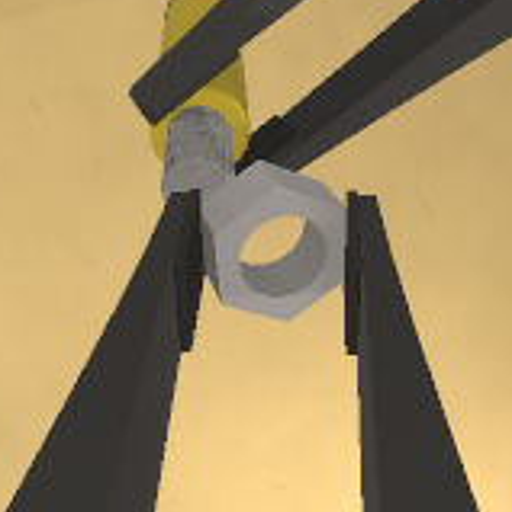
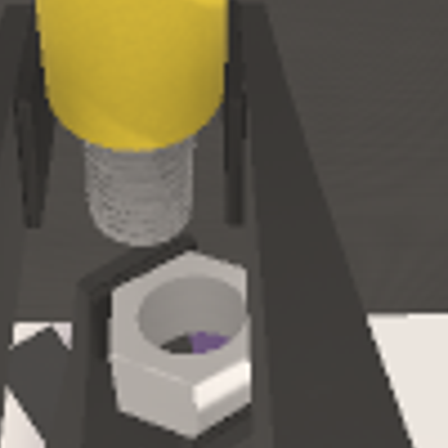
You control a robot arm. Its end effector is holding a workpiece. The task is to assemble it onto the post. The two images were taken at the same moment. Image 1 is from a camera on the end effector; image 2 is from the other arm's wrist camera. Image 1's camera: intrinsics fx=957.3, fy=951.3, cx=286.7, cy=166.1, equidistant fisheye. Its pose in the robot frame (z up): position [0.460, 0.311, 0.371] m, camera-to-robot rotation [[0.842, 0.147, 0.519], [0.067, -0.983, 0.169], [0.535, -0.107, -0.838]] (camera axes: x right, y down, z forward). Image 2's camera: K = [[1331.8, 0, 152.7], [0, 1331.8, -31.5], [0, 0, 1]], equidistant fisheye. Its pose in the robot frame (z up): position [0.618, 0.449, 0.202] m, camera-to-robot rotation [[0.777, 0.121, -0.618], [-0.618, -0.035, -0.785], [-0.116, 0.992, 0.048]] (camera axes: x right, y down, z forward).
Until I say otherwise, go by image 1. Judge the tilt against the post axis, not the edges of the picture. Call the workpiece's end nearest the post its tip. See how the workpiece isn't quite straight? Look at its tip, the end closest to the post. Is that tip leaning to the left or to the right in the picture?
Left
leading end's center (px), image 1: (263, 226)
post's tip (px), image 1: (198, 191)
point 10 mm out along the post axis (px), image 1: (197, 223)
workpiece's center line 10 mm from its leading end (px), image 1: (283, 256)
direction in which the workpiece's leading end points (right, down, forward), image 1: [-0.30, -0.38, 0.88]
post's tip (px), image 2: (141, 205)
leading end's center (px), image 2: (192, 314)
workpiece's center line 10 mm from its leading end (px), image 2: (198, 369)
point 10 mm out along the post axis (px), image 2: (143, 253)
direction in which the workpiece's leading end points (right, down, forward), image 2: [-0.10, -0.85, -0.52]
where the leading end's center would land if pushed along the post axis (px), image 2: (192, 264)
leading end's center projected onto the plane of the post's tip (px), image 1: (259, 191)
